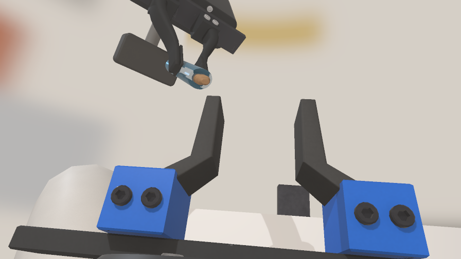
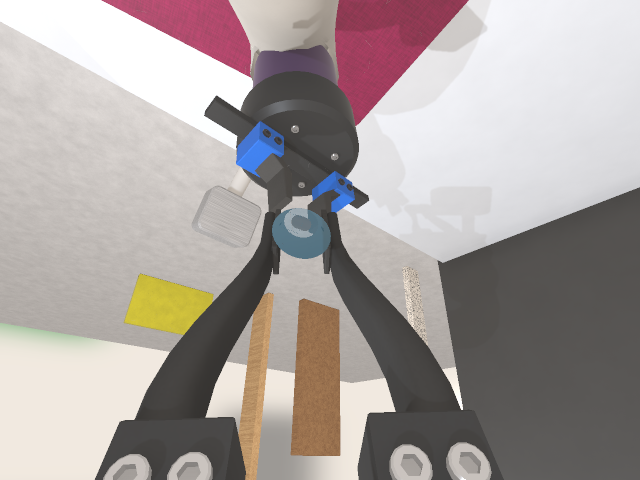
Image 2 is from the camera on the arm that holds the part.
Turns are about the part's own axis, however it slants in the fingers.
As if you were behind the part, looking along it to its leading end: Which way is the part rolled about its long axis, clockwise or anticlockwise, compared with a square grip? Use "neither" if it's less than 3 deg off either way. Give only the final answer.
Clockwise
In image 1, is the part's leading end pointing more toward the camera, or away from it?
Toward
